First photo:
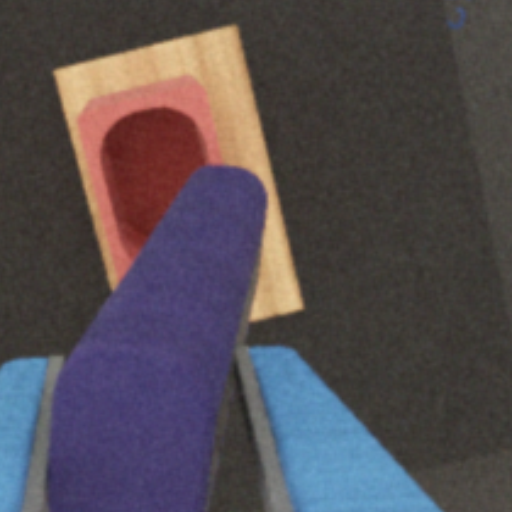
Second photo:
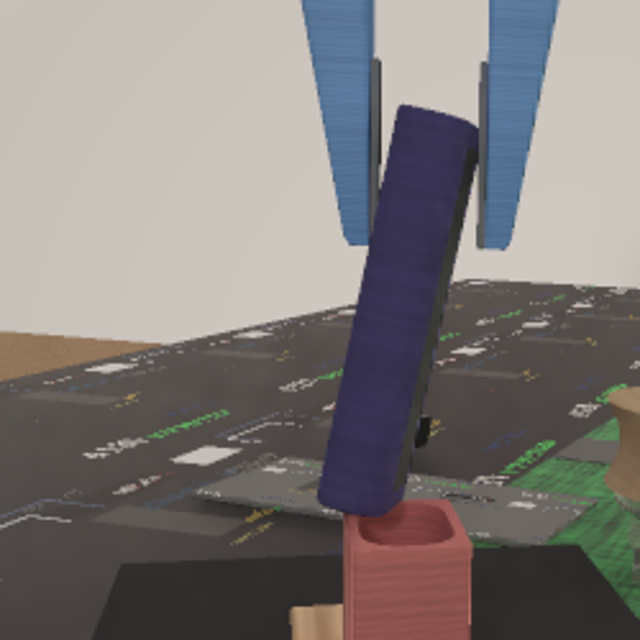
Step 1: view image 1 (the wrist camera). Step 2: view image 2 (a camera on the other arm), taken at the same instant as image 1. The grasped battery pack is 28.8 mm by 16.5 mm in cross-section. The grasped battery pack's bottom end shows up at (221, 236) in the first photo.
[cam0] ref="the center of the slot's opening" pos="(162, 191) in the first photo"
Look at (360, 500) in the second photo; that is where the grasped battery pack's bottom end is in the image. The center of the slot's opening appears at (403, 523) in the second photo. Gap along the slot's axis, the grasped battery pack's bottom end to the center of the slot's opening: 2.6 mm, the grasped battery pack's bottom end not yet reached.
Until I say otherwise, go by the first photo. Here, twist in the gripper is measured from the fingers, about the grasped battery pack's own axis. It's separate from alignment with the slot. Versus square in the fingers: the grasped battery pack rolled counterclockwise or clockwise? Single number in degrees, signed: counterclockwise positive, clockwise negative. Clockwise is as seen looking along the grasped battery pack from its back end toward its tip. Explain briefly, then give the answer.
Across its tip, its midline runs from (182, 230) to (260, 241)
Square in the fingers, that would run from (182, 235) to (260, 236)
So it's rolled about 8° clockwise
Answer: -8
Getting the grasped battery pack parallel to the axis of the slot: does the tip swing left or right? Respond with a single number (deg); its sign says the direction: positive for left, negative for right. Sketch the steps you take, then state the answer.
Tip at (221, 236)
50 mm back along its center line: (183, 331)
If it were straight, that would be at (252, 315)
The difference has a component of 68.9 px left
At about 7.02 px/mm, that's 68.9 / 7.02 = 9.8 mm
Its back end leans asin(9.8 / 50) = 11° that way, so its tip points right
Answer: 11
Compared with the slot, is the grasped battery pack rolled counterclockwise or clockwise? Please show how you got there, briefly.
Across its tip, its midline runs from (182, 230) to (260, 241)
Matched to the slot, that would run from (183, 243) to (259, 228)
So it's rolled about 20° clockwise
Answer: clockwise
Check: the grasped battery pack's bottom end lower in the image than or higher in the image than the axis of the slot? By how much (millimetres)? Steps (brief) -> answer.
Tip at (221, 236), slot at (162, 191)
Gap along the axis ≈ 2.6 mm
Pushed straight in, it lands at (220, 233)
Its miss has a component of 41.3 px down in the image
Scale that way ≈ 4.97 px/mm
Offset = 41.3 / 4.97 = 8.3 mm
Answer: 8.3 mm lower
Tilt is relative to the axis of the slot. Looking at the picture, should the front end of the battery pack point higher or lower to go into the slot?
lower
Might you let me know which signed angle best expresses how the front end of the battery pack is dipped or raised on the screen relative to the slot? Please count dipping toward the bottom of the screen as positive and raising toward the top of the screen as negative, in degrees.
-3°
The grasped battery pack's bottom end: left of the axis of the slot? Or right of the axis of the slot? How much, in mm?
11.4 mm right
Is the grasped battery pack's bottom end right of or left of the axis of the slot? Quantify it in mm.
11.4 mm right
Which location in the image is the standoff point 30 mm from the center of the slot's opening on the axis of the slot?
(167, 224)
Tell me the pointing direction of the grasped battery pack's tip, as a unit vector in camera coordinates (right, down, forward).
[0.19, -0.18, 0.97]
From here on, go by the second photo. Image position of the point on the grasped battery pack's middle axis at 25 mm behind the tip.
(382, 398)
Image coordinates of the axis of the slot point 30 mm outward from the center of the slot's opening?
(404, 394)
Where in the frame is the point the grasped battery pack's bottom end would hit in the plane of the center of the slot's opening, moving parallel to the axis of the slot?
(360, 511)
